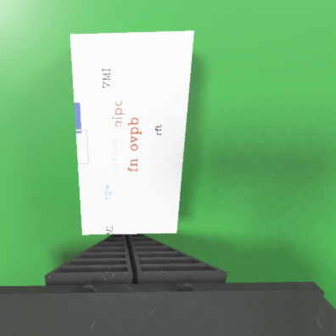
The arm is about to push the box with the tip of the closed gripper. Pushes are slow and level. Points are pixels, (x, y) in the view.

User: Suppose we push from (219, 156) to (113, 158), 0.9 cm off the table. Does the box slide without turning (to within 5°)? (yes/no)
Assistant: no
